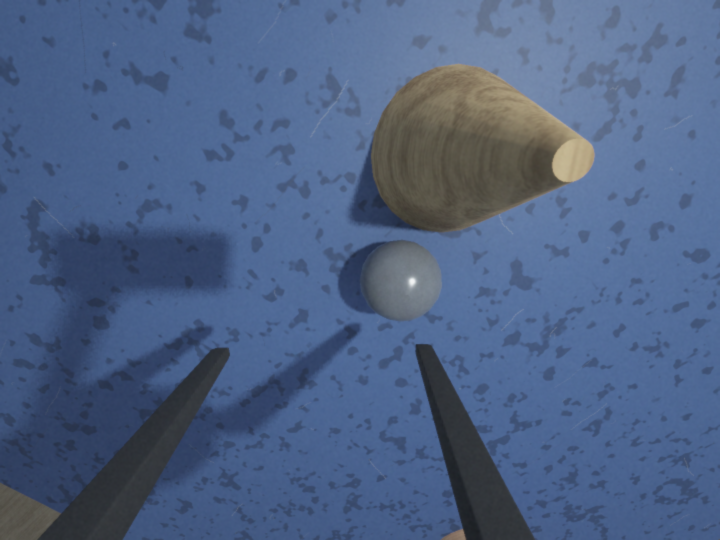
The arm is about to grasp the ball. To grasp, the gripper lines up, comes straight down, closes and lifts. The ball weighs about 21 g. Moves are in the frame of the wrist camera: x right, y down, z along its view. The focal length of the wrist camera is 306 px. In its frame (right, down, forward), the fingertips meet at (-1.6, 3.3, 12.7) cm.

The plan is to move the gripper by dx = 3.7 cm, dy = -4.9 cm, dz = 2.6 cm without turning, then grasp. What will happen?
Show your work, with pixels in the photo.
Open fingertips: (326, 238) and (480, 235)
Their height above the table: 1.5 cm
Way in: clear.
The fingers overlap it by 1.3 cm from their tips.
They only catch its edge, so the first finger pushes it aside.
Answer: A finger catches its edge, and pushes it aside.

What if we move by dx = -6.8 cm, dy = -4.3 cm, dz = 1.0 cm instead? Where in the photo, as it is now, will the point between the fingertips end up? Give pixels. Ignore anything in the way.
(174, 246)

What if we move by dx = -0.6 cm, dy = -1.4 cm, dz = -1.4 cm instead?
(301, 322)

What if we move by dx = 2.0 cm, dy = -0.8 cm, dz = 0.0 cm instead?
(370, 329)

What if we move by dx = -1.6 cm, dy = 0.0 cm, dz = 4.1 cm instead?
(302, 330)

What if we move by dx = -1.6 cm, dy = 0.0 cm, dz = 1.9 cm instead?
(293, 339)

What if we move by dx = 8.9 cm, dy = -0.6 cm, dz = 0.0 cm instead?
(536, 335)

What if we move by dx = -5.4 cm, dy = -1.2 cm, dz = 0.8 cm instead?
(202, 317)
